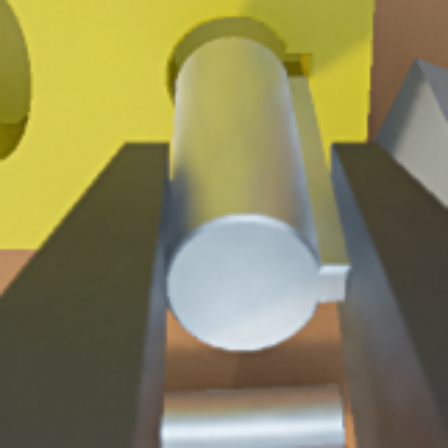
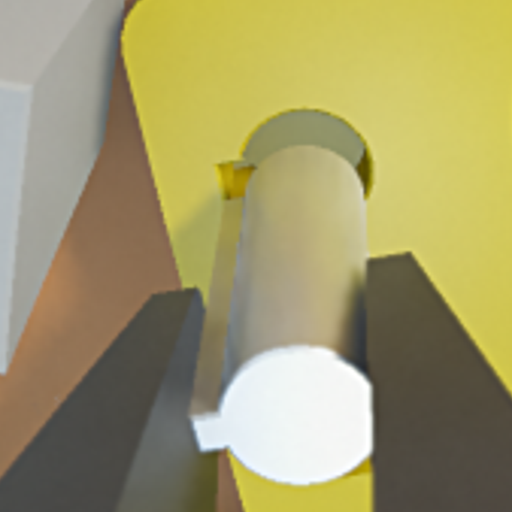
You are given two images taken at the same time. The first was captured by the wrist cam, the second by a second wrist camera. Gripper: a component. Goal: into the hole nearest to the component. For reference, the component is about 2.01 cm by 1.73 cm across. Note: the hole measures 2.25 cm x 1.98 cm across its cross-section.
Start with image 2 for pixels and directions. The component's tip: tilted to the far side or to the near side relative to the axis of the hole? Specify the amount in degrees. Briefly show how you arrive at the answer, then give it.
If it were straight, the component would be seen about 24° from end-on
It's seen about 24° from end-on
Its rear end leans 24 - 24 = 0°
Final answer: 0 deg
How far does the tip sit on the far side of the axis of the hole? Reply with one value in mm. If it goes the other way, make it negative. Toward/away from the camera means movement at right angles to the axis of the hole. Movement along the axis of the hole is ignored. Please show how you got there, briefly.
Image 2: tip at (304, 199), hole at (304, 173)
Image 1: tip at (232, 89), hole at (230, 76)
Let g be the gap along the axis, d the offset away from image 2's camera, and s the offset to the right in image 2
s ≈ 0.0 mm
In image 2 it looks 3.8 mm out along the axis: 0.39 g + 0.92 d = 3.8
In image 1 it looks 1.9 mm out along the axis: 0.37 g - 0.9 d - 0.25 s = 1.9
Solving: g = 7.5 mm, d = 1.0 mm
Final answer: +1.0
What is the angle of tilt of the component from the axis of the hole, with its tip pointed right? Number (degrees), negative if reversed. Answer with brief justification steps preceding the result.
Tip at (304, 199)
50 mm back along its center line: (300, 387)
If it were straight, that would be at (300, 387)
The difference has a component of 0.0 px right
At about 9.23 px/mm, that's 0.0 / 9.23 = 0.0 mm
Its rear end leans asin(0.0 / 50) = 0° that way
Final answer: 0
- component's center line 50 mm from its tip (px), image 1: (242, 257)
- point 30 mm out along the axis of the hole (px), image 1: (235, 158)
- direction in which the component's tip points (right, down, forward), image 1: [0.00, -0.33, 0.94]
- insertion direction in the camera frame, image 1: [0.00, -0.33, 0.94]
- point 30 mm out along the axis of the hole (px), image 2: (302, 264)
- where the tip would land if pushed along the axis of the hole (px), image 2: (305, 179)
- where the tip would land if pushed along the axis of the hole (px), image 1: (231, 71)
